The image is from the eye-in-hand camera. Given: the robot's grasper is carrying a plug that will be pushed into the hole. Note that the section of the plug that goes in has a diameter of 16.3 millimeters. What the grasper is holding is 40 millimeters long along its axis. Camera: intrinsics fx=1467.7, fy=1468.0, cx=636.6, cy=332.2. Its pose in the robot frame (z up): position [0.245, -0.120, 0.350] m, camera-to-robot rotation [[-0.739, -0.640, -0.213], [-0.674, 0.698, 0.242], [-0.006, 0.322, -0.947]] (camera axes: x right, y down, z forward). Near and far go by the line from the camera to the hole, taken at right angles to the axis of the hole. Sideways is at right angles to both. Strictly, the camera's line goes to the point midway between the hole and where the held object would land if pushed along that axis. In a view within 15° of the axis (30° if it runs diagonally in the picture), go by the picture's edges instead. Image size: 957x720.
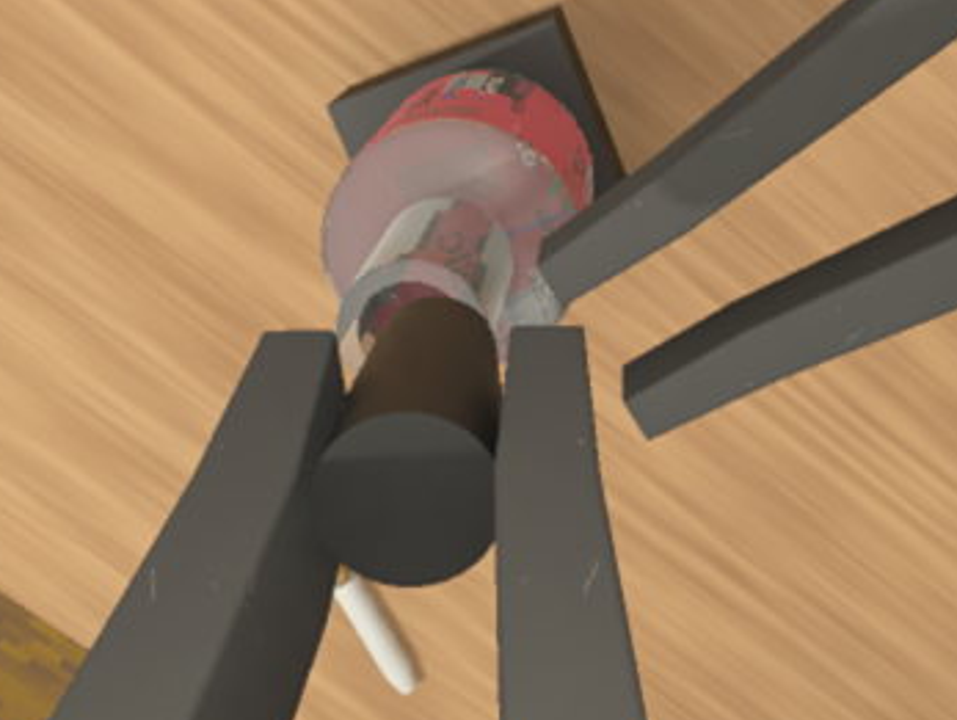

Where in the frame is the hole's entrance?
(413, 334)
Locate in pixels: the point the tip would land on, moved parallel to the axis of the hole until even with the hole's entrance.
(486, 230)
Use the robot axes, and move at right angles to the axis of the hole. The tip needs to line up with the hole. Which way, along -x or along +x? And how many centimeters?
-x, 0.24 cm
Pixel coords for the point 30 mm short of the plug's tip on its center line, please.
(416, 457)
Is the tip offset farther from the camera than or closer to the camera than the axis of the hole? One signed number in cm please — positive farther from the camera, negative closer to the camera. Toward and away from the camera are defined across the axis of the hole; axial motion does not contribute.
-2.00
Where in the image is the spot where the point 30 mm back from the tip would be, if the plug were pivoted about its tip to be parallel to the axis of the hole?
(395, 458)
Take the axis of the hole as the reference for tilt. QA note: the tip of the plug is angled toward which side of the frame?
Left
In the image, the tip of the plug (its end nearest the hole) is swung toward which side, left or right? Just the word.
left
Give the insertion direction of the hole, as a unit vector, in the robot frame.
[0.00, 0.00, -1.00]
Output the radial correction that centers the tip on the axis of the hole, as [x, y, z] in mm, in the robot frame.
[-2.4, 20.3, 0.0]
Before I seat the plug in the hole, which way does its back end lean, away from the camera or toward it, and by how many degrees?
Toward the camera, by 2 degrees.
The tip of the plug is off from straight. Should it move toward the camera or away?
toward
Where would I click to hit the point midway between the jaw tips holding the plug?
(432, 404)
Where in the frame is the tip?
(437, 352)
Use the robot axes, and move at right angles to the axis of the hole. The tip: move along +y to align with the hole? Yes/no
Yes
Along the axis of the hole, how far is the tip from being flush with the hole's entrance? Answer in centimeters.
5.50 cm
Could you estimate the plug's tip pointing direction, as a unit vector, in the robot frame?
[0.05, 0.05, -1.00]
